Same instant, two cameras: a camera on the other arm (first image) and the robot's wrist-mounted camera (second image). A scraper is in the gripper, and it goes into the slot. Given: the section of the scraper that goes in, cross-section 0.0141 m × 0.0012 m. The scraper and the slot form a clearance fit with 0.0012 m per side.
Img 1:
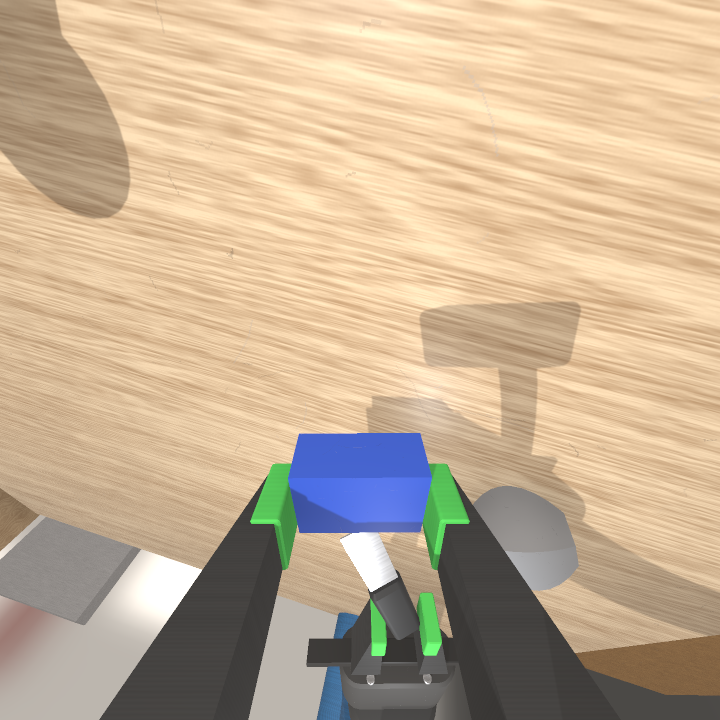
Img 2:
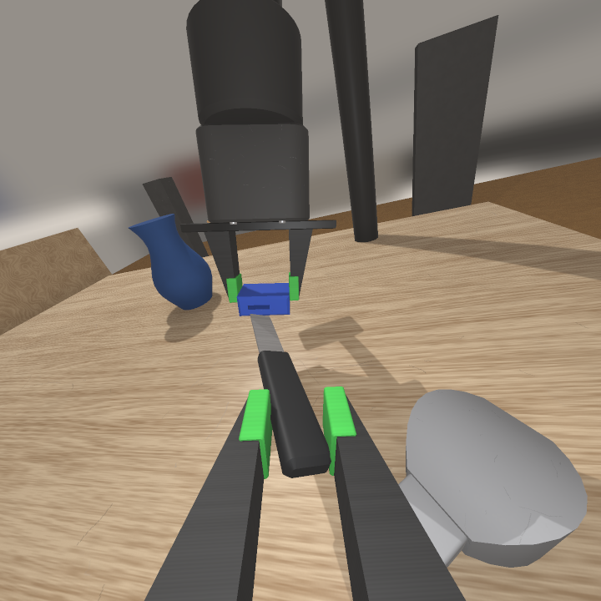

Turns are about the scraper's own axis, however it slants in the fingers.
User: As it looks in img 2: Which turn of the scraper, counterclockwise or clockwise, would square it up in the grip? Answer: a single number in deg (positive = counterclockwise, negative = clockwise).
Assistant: 18

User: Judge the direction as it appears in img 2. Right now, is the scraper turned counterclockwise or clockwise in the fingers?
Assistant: clockwise

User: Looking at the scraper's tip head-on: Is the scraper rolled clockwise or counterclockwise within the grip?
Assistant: counterclockwise
